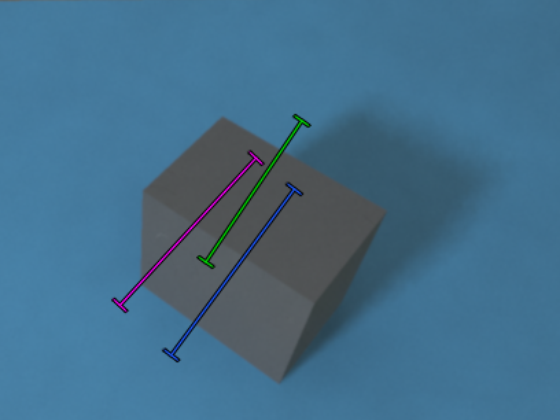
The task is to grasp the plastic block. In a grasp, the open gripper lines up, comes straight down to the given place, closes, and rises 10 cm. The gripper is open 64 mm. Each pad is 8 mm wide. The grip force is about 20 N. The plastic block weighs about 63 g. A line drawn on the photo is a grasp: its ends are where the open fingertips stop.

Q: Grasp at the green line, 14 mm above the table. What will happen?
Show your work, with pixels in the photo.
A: Open fingertips: [205, 261] and [301, 120]
Way in: a finger hits the plastic block at [228, 202].
Answer: A finger hits the plastic block on the way in.
